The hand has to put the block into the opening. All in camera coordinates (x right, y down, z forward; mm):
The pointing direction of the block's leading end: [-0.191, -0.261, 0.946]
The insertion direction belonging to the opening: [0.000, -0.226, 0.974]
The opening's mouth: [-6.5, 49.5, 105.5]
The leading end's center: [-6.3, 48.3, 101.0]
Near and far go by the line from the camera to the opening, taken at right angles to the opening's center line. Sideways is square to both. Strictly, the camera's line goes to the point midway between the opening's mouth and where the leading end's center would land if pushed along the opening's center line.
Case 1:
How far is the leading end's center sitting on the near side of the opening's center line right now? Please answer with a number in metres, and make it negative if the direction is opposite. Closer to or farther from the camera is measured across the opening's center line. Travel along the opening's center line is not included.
0.0022
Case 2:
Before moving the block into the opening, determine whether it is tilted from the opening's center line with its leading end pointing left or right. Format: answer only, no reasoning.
left
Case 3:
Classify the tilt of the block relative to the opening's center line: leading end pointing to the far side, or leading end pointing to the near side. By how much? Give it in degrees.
near side, 1 degree
